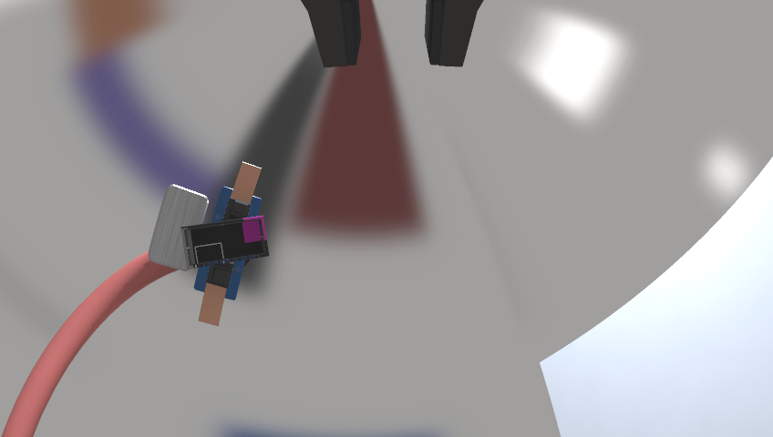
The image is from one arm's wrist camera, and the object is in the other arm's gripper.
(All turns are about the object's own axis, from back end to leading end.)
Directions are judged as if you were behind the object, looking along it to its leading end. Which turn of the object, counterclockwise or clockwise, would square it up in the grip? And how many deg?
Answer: 25° counterclockwise

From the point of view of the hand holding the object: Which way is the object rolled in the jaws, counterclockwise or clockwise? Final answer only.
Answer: clockwise

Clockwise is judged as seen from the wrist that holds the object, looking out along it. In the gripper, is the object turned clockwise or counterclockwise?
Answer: clockwise

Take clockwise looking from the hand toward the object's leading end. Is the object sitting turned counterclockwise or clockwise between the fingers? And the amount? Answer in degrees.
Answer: 25° clockwise
